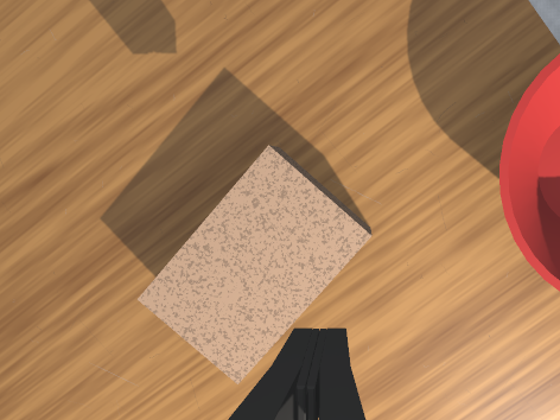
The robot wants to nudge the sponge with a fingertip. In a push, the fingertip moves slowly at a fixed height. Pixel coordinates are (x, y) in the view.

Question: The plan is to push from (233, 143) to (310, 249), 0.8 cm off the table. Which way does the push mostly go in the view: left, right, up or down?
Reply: down

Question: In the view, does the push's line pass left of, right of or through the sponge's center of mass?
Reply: Right of it

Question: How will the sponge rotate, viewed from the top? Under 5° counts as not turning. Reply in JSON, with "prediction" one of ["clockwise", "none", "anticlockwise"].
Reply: {"prediction": "clockwise"}
